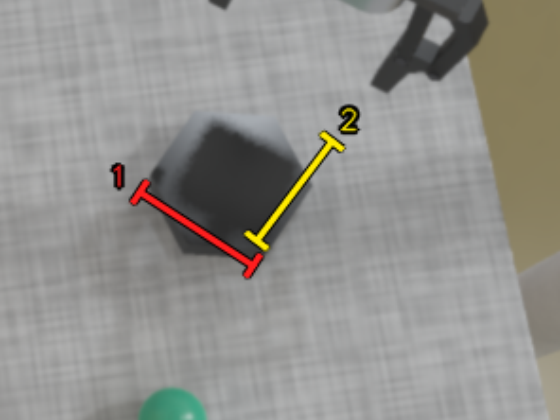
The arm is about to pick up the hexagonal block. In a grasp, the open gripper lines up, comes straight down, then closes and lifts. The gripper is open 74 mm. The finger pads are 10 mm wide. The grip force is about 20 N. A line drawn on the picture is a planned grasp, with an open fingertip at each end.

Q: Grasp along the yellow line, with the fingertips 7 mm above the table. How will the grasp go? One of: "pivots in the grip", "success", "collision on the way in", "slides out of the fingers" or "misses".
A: collision on the way in
